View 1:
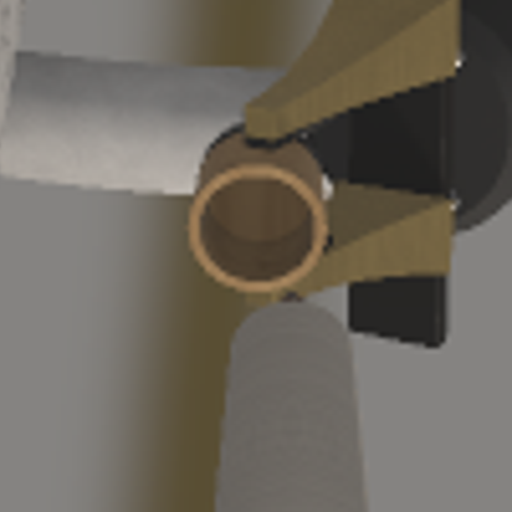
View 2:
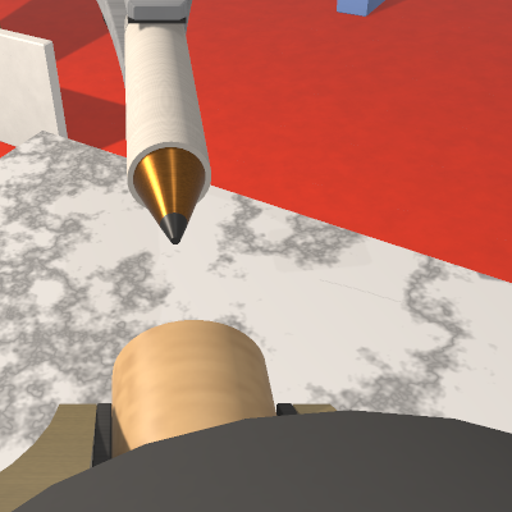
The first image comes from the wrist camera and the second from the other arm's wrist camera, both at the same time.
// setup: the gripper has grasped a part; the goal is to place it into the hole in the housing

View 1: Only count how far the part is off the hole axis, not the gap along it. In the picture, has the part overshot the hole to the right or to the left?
It has overshot to the right.
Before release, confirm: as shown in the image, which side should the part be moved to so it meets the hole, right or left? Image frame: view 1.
Left
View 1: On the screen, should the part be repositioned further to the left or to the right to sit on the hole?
It should be repositioned further to the left.
